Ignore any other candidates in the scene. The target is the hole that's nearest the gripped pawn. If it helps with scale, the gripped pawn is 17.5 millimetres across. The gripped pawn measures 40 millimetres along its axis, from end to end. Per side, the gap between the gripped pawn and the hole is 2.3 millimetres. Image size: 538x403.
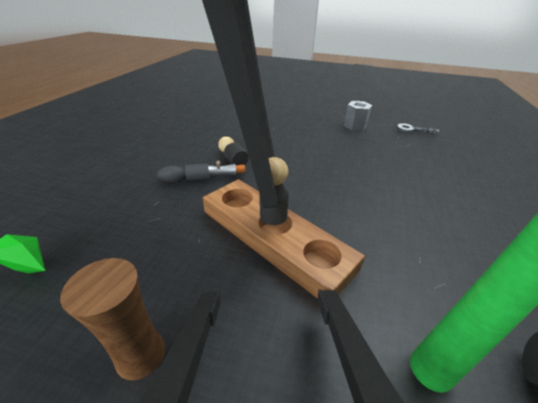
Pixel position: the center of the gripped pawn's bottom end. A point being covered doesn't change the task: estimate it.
x=273, y=216
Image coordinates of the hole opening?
x=275, y=222
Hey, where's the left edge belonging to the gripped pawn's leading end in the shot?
x=260, y=216
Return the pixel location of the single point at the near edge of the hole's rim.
x=274, y=234
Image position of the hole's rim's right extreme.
x=292, y=223
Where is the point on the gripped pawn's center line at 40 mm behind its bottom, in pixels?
x=274, y=159
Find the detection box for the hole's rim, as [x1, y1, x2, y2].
[258, 211, 292, 234]
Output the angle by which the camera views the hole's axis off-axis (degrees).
47.8°
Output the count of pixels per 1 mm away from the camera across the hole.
1.0
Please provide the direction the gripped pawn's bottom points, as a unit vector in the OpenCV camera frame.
[0.00, 0.80, 0.61]
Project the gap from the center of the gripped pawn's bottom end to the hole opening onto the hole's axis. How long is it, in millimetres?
6.6 mm
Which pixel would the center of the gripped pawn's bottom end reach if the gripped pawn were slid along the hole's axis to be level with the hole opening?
x=273, y=224
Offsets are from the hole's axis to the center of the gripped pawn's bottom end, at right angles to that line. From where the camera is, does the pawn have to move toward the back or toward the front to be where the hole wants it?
back
